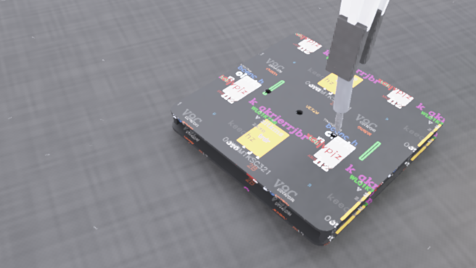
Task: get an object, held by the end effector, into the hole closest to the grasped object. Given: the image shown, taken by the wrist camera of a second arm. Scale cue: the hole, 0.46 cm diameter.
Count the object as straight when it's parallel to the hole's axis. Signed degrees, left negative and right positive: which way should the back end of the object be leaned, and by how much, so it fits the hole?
+5°

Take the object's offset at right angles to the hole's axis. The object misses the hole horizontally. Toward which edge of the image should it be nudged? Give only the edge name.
left

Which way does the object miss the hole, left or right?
right

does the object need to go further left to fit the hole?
yes
